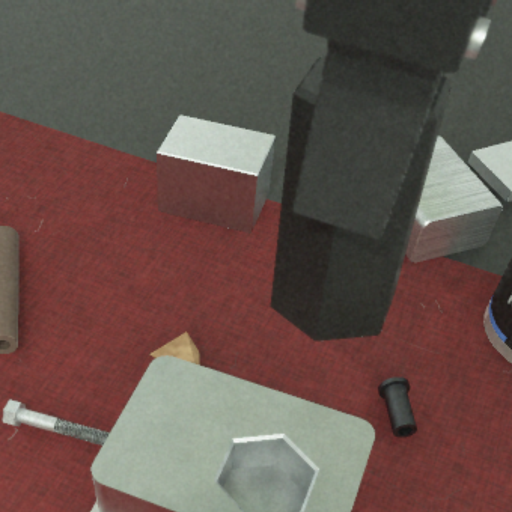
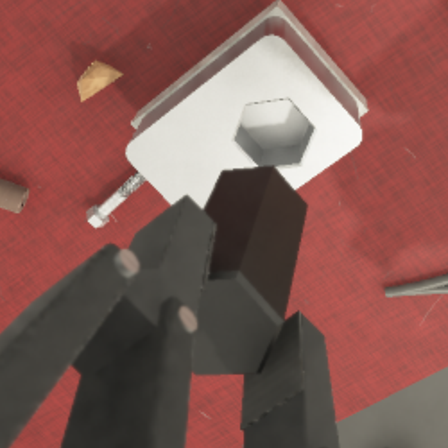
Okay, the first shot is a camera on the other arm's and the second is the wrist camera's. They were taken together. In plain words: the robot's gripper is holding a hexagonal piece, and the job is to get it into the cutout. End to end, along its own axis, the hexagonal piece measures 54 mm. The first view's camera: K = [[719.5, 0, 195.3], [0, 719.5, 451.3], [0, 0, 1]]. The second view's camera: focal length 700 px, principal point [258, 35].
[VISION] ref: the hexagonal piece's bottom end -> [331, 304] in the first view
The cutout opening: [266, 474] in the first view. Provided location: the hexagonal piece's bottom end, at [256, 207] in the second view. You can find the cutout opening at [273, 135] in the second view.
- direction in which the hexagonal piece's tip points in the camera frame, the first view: [0.00, 0.63, 0.78]
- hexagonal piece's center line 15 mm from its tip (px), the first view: [341, 254]
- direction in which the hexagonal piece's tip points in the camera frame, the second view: [0.17, -0.28, 0.95]
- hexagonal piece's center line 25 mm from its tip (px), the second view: [240, 255]
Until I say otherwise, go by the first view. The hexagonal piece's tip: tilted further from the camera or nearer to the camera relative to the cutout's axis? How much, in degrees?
5 degrees nearer
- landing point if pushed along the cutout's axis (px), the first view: [292, 458]
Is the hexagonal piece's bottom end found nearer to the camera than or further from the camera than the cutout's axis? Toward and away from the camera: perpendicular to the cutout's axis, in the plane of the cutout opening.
further
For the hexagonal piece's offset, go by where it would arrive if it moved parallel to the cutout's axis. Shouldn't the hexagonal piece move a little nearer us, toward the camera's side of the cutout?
Yes
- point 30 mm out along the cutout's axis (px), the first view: [277, 420]
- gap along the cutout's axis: 71 mm
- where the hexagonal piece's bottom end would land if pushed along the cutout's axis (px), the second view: [270, 110]
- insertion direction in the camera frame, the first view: [-0.02, 0.55, 0.84]
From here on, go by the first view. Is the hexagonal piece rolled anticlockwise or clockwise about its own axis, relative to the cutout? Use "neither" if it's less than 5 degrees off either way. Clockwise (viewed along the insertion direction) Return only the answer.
neither
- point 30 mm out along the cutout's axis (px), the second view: [269, 172]
